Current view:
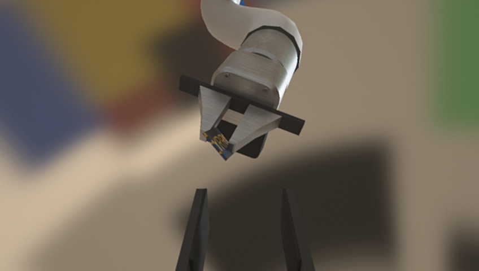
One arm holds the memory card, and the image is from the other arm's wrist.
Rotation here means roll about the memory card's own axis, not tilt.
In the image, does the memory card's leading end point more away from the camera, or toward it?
toward

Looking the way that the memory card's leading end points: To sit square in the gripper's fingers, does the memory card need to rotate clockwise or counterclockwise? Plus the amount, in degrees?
29 deg clockwise

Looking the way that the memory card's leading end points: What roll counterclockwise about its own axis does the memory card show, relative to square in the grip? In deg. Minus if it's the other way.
29
